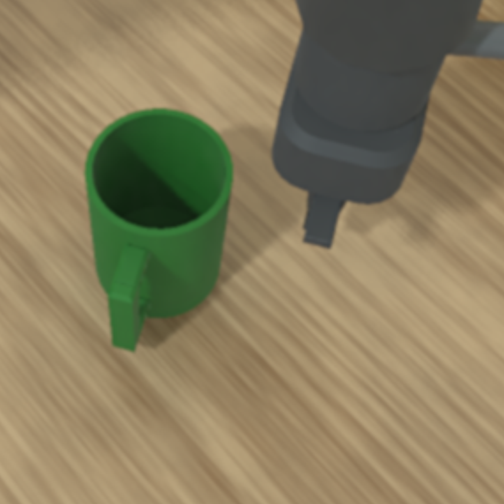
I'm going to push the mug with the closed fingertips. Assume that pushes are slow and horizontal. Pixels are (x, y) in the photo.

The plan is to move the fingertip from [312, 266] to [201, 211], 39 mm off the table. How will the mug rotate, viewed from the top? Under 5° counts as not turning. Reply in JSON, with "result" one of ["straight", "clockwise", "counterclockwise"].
{"result": "counterclockwise"}
